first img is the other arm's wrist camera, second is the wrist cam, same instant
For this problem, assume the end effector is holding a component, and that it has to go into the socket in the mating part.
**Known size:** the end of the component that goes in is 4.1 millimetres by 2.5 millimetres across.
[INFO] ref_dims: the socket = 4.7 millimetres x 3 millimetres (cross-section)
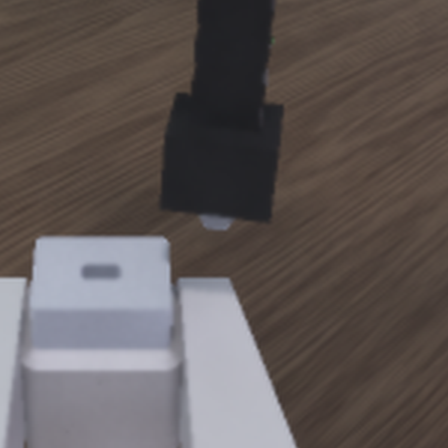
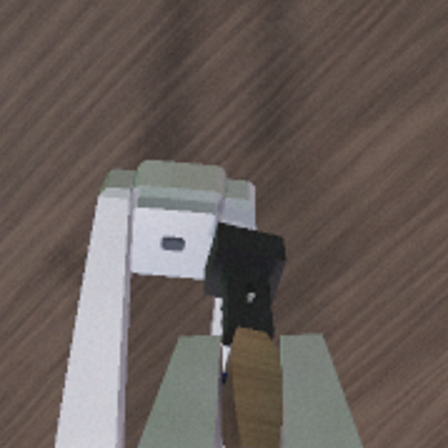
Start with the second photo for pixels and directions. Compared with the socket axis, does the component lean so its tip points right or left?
left
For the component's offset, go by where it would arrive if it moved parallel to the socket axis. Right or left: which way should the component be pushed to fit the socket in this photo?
It should be pushed to the left.
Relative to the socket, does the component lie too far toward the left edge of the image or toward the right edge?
It lies too far toward the right edge.
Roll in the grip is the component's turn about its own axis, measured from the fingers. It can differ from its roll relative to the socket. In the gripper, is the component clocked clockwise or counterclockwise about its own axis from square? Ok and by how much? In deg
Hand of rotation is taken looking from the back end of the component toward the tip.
Can't tell exactly from this view: somewhere between 33° clockwise and 2° clockwise. A closer look or another angle would help.
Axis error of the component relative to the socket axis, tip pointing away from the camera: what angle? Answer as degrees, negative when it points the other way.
-1
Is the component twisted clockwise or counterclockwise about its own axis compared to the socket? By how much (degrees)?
Can't tell exactly from this view: probably between 23° clockwise and 8° counterclockwise. I'd look again from closer, or from another side.
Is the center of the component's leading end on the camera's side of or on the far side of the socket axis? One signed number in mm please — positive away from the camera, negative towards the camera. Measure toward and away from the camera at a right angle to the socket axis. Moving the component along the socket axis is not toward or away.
-4
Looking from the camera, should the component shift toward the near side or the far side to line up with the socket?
Far side
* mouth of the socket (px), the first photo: [101, 271]
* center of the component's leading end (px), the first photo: [215, 225]
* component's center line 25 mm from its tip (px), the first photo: [234, 33]
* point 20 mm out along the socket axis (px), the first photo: [99, 121]
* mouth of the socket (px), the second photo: [172, 243]
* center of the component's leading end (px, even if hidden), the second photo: [242, 241]
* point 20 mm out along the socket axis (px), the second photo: [165, 292]
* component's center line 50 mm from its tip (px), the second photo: [250, 394]
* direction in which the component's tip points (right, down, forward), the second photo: [-0.04, -0.52, 0.86]
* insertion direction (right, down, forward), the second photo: [-0.01, -0.50, 0.87]
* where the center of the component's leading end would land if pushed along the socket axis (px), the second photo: [243, 232]
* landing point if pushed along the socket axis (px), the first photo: [214, 253]
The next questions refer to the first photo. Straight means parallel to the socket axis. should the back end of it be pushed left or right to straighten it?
left
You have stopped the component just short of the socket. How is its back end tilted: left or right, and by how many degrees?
Right, 2°
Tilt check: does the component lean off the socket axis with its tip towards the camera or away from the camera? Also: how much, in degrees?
away, 1°
